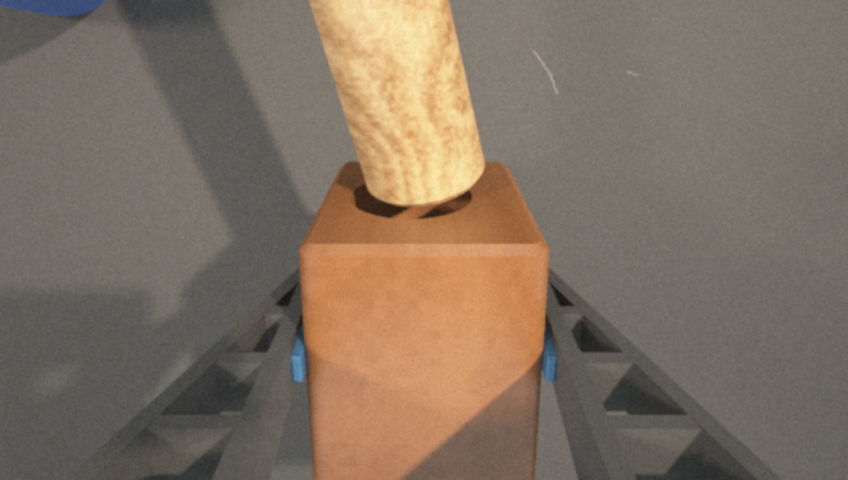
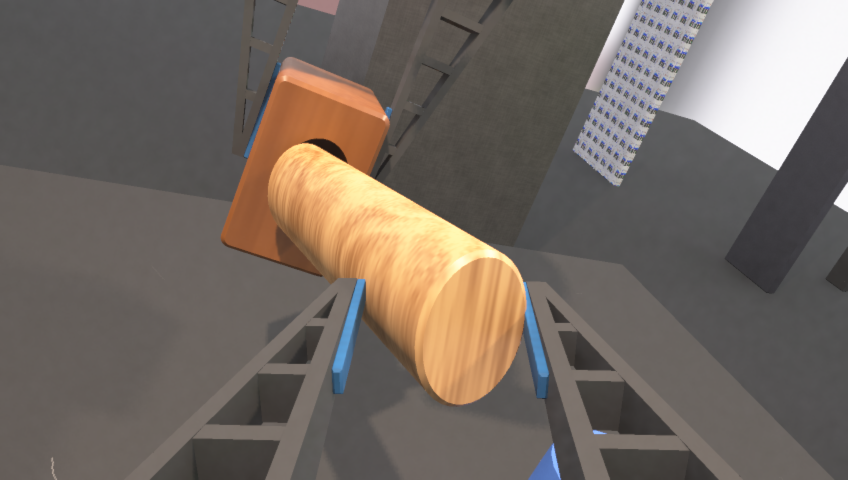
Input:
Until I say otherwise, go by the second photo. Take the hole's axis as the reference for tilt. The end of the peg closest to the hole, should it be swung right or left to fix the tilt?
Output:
It should be swung right.
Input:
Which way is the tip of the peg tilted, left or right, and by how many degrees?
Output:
Left, 16 degrees
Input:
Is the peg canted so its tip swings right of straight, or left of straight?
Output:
Left
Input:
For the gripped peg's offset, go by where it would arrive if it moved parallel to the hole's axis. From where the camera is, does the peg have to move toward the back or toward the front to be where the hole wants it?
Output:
front
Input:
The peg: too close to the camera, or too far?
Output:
Too far
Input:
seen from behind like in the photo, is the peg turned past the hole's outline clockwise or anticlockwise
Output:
anticlockwise
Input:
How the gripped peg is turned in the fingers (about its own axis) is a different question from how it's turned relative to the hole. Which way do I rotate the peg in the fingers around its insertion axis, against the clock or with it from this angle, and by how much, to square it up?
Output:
Against the clock, 9°
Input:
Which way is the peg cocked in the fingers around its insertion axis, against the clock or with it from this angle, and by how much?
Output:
With the clock, 9°
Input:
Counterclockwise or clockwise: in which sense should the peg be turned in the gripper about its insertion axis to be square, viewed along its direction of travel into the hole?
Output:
Counterclockwise
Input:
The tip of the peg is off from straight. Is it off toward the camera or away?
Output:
away
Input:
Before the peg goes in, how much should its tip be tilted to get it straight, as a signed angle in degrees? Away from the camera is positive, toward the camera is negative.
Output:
-3°
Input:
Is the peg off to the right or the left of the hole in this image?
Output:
The left
